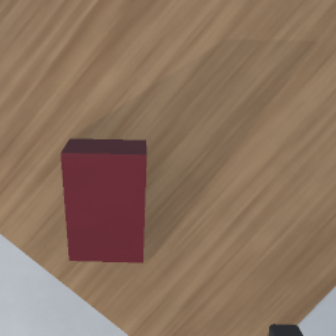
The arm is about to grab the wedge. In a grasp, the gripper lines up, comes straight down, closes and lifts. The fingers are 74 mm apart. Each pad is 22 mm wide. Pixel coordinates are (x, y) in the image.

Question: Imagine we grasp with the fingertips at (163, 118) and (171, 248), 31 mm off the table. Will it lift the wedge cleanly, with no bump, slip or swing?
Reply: No.
